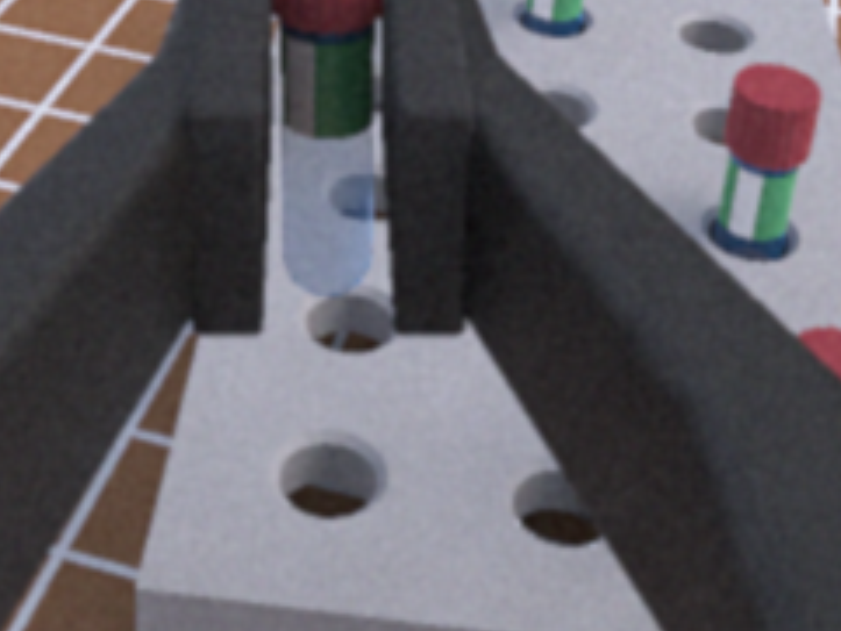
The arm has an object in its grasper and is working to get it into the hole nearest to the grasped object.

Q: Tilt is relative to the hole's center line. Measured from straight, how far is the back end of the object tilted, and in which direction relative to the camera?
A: 3°, away from the camera
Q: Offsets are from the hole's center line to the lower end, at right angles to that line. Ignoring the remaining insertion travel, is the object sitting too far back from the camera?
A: No.
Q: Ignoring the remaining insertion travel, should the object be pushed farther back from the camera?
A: Yes.
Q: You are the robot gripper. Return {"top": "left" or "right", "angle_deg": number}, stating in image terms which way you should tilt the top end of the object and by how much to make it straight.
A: {"top": "right", "angle_deg": 3}
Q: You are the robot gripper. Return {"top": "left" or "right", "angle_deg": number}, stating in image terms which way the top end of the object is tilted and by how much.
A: {"top": "left", "angle_deg": 3}
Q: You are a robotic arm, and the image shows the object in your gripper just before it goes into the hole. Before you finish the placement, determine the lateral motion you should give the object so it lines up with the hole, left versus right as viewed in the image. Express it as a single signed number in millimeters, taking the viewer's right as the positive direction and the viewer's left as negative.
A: +1.3 mm
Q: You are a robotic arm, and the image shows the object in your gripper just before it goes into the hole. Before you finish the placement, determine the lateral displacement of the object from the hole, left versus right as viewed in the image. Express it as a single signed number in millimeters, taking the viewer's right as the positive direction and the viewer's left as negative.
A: -1.3 mm
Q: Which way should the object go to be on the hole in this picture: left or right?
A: right
